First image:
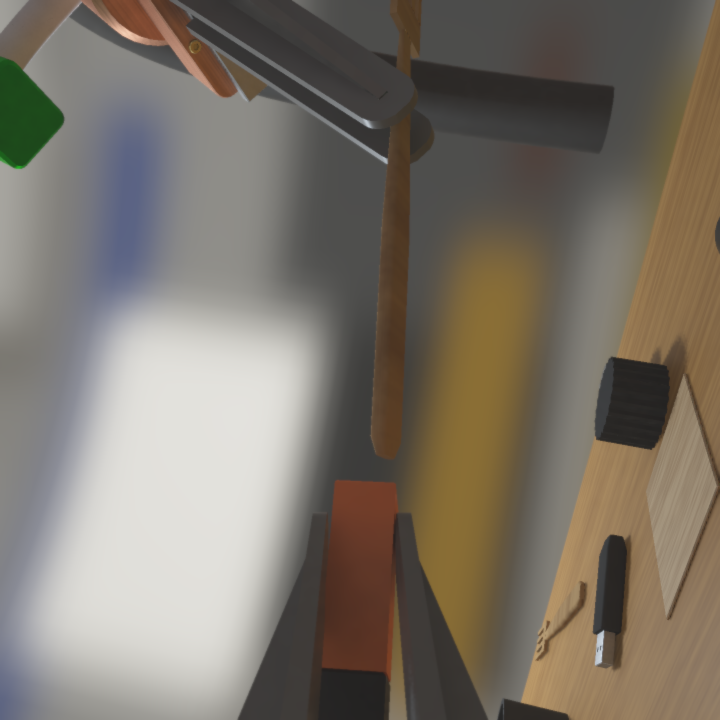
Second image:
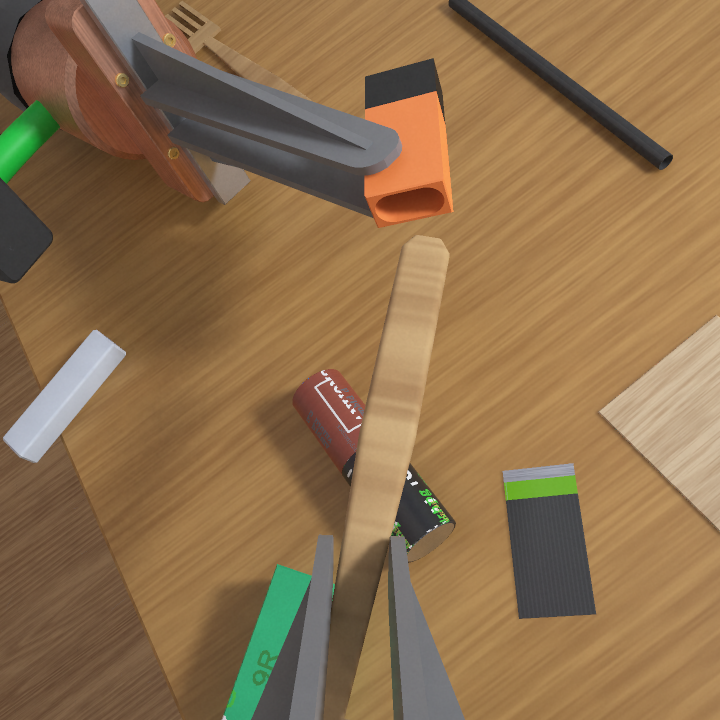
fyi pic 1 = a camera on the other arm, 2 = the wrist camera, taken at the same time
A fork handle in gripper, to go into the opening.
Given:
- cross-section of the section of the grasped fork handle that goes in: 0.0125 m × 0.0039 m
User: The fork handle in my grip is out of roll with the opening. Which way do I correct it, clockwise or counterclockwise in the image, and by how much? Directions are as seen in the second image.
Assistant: Counterclockwise, by 18°.
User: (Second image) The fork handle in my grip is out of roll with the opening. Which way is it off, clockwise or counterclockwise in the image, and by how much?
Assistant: Clockwise, by 18°.
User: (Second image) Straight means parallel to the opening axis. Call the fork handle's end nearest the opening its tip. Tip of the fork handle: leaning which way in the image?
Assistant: Right
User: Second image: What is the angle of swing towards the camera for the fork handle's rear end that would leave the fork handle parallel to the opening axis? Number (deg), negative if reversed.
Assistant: 3
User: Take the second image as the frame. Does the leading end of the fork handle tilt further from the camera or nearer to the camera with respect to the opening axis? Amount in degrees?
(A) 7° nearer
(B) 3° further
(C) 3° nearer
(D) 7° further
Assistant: C
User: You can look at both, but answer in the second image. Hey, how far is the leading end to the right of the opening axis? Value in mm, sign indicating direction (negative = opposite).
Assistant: 4
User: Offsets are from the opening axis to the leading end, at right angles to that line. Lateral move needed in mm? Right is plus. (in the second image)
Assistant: -4 mm
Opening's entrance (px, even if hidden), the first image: (368, 496)
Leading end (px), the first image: (385, 456)
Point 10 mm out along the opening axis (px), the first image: (371, 453)
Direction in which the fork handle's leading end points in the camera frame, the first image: [-0.06, 0.96, -0.27]
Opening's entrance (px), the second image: (409, 205)
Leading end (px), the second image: (428, 239)
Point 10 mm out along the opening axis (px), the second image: (410, 232)
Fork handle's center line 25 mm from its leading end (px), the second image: (411, 318)
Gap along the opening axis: 11 mm
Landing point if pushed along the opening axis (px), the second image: (426, 209)
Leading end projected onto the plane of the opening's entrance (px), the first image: (382, 502)
